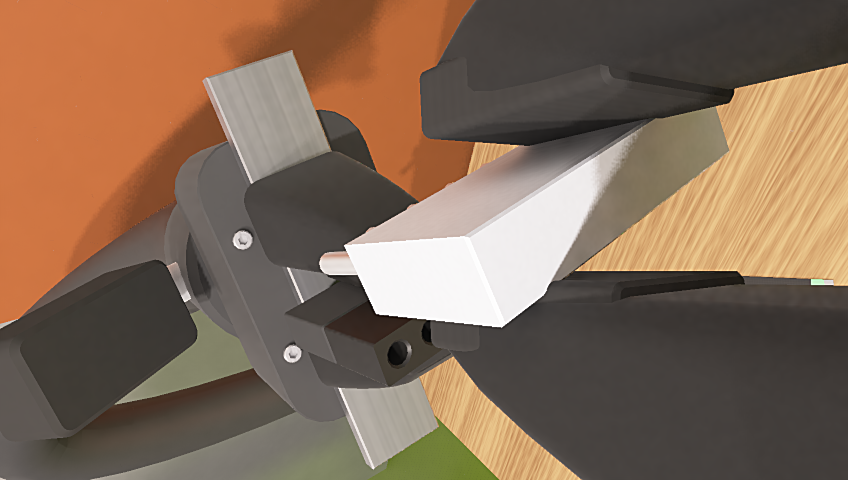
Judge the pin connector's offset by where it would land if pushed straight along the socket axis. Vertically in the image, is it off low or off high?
High
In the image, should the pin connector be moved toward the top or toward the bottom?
Bottom
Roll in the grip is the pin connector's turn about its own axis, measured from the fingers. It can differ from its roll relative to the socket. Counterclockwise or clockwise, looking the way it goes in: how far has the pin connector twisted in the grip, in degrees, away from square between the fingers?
counterclockwise, 25 degrees
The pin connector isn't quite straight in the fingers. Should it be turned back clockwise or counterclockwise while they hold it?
It should be turned back clockwise, 25 degrees.
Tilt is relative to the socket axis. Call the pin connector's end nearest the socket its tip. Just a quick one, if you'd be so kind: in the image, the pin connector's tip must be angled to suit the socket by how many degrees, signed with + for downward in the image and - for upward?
-6°
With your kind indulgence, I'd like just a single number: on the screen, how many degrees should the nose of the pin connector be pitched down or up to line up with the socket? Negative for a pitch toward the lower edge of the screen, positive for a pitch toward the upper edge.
+6°
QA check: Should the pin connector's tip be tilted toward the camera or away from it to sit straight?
The tip should be tilted 5° toward the camera.
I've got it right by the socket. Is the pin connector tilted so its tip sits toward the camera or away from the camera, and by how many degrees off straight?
Tip away from the camera, 5°
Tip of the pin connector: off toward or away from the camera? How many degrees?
Away, 5°
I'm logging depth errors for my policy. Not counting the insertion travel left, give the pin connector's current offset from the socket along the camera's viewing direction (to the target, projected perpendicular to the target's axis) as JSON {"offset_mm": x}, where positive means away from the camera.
{"offset_mm": -24}
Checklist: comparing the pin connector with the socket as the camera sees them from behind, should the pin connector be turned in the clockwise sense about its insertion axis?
Yes
